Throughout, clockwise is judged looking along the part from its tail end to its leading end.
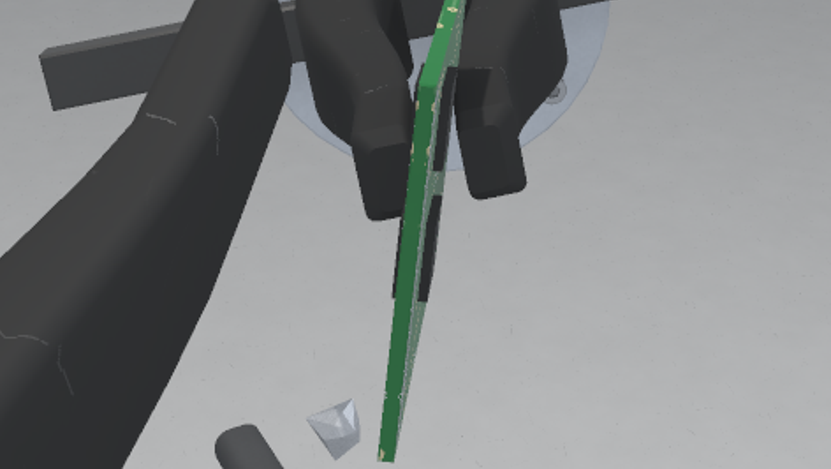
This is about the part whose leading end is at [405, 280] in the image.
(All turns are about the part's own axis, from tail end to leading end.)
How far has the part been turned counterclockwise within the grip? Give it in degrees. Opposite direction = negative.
17
